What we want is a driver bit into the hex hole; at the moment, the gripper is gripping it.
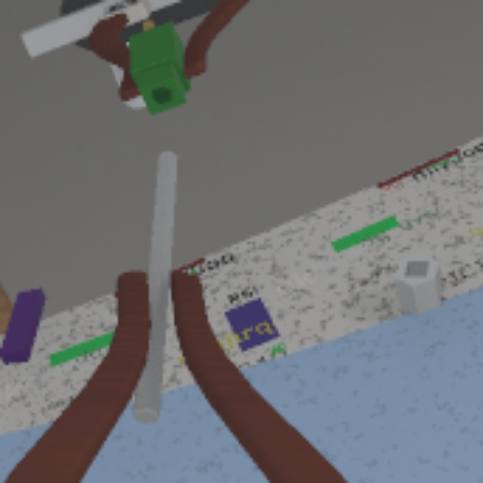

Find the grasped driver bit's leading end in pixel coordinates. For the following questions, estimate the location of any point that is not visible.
[167, 158]
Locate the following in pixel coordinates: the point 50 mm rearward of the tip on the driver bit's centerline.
[154, 318]
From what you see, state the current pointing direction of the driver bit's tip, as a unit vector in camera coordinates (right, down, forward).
[0.11, -0.58, 0.81]
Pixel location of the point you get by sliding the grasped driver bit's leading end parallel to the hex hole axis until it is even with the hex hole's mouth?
[163, 92]
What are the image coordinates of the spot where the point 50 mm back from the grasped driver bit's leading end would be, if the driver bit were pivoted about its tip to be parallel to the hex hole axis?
[177, 313]
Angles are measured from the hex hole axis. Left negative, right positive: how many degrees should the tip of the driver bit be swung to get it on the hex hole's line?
-5°
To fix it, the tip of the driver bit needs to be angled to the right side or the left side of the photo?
It needs to be angled to the left side.
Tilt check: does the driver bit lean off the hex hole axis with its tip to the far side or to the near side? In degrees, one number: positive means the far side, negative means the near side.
-1
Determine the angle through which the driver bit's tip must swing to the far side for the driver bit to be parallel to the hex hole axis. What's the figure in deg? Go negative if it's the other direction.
1
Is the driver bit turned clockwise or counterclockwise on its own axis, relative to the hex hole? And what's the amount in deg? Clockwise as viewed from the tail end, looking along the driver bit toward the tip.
Unclear from this view: somewhere between 10° clockwise and 31° counterclockwise. I'd look again from closer, or from another side.
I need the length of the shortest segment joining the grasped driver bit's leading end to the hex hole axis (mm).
1.2 mm
